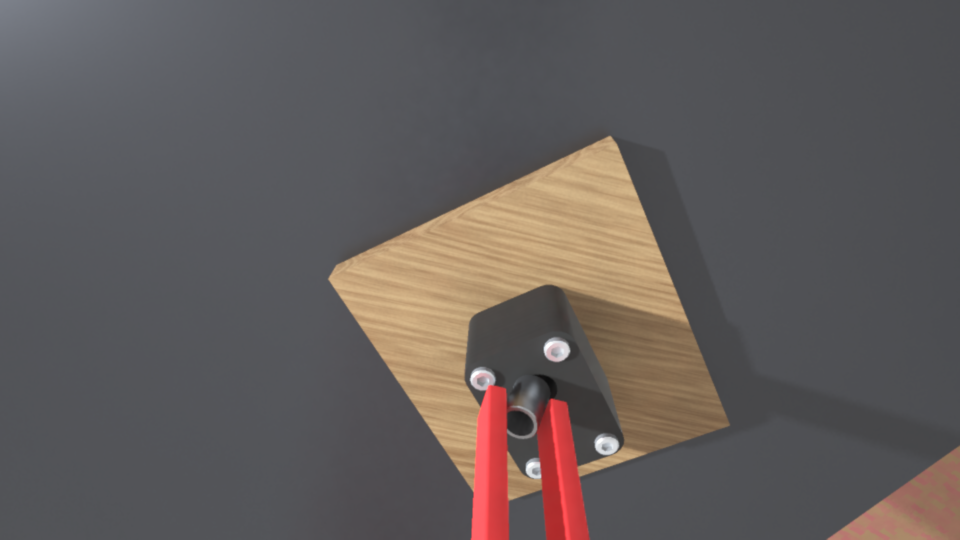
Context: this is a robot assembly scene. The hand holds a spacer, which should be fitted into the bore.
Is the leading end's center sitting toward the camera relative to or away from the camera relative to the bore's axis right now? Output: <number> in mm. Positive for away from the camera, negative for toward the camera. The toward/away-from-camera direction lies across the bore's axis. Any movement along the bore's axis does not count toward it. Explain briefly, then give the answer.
Leading end at [532, 390], bore at [538, 389]
Gap along the axis ≈ 1.6 mm
Pushed straight in, it lands at [531, 387]
Its miss has a component of 3.3 px toward the camera
Scale that way ≈ 2.85 px/mm
Offset = 3.3 / 2.85 = 1.2 mm
Answer: -1.2
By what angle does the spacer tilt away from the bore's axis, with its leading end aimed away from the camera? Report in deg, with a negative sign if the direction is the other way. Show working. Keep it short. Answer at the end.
Leading end at [532, 390]
10 mm back along its center line: [523, 412]
If it were straight, that would be at [533, 414]
The difference has a component of 1.6 px toward the camera
At about 2.98 px/mm, that's 1.6 / 2.98 = 0.5 mm
Its back end leans asin(0.5 / 10) = 3° that way, so its leading end points away from the camera
Answer: +3
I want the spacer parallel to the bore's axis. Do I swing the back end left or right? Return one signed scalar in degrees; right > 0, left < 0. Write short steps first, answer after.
Leading end at [532, 390]
10 mm back along its center line: [523, 412]
If it were straight, that would be at [533, 414]
The difference has a component of 10.6 px left
At about 3.76 px/mm, that's 10.6 / 3.76 = 2.8 mm
Its back end leans asin(2.8 / 10) = 16° that way, so its leading end points right
Answer: +16
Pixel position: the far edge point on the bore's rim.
[539, 405]
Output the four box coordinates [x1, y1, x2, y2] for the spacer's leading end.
[514, 375, 550, 406]
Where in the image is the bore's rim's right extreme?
[557, 388]
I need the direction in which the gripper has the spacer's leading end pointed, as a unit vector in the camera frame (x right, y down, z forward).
[0.31, -0.39, 0.86]
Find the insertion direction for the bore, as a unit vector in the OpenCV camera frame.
[0.03, -0.43, 0.90]
